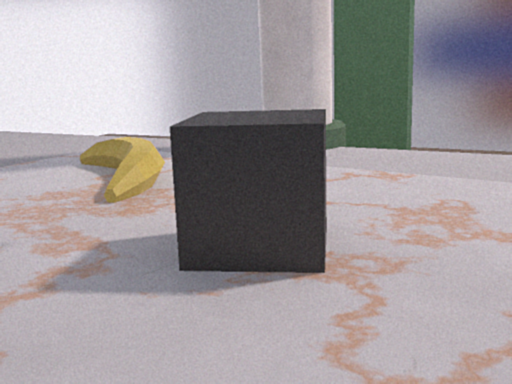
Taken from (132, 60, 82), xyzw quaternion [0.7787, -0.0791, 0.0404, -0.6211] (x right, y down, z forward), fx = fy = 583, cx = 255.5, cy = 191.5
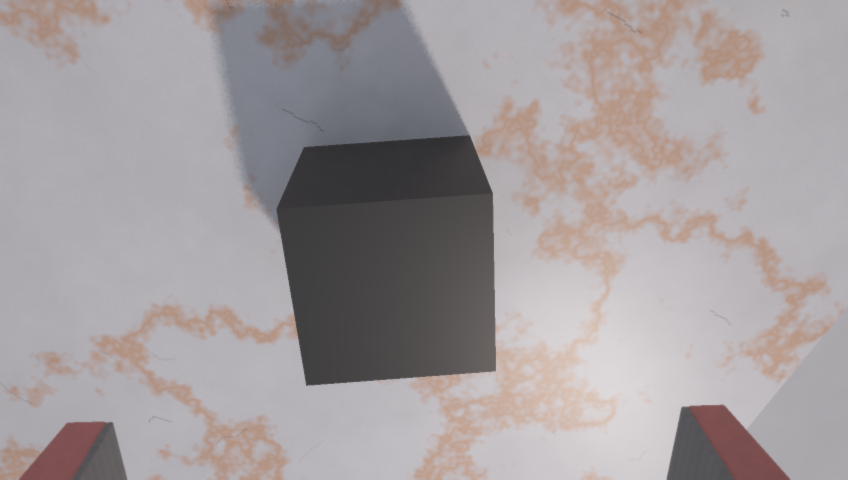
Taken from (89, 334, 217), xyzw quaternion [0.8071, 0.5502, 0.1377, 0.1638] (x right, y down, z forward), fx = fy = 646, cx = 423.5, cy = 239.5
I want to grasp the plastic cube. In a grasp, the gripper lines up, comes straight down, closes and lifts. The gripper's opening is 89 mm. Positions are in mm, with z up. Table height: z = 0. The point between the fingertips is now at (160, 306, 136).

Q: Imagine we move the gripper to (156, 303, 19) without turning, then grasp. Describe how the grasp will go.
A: It's held firmly, and lifts cleanly.

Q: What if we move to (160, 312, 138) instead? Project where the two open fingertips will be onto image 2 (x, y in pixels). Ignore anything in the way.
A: (151, 463) and (708, 446)
